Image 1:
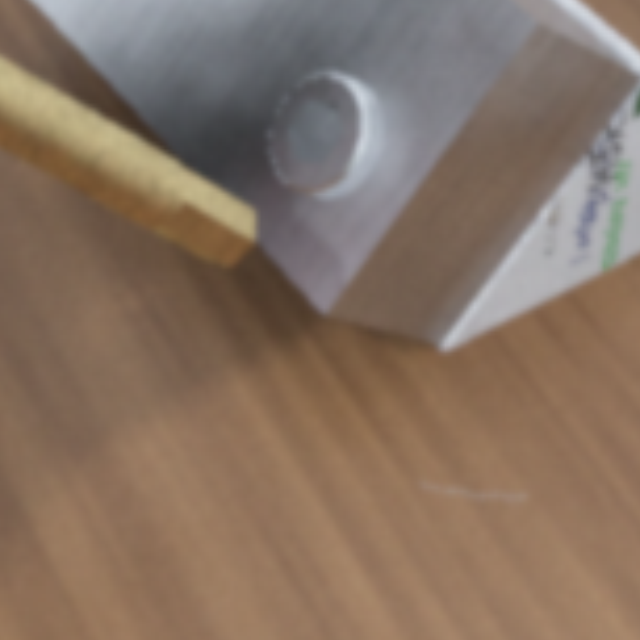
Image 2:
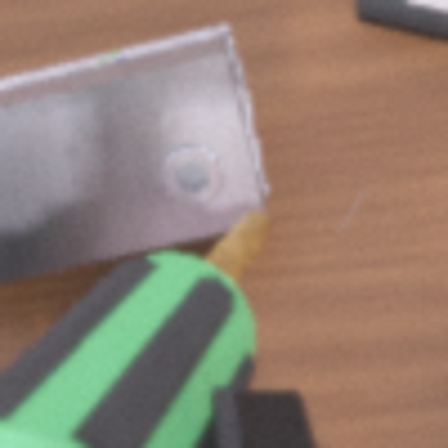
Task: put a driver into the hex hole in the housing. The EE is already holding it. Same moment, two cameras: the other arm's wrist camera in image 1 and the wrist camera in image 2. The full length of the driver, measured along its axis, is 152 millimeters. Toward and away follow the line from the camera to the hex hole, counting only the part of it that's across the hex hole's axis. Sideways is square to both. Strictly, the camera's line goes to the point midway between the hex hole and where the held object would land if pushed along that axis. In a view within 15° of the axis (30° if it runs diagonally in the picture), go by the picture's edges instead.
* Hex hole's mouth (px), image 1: [315, 131]
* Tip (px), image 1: [233, 237]
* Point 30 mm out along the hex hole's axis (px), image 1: [91, 56]
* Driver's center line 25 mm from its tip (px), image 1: [37, 123]
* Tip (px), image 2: [256, 225]
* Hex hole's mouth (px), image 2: [192, 177]
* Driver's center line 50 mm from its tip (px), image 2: [209, 287]
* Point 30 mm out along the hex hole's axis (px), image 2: [186, 225]
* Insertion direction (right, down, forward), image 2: [0.06, -0.34, 0.94]
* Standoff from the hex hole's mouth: 14 mm
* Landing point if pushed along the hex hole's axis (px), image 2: [255, 203]
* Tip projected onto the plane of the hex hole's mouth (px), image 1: [331, 263]

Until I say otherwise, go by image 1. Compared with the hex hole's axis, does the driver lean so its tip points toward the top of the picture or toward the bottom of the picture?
Down

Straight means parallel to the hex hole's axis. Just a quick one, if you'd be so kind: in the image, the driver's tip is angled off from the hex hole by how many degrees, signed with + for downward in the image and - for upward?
+11°

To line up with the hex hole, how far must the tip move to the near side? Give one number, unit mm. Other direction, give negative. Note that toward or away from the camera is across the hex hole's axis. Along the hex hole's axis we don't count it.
-7
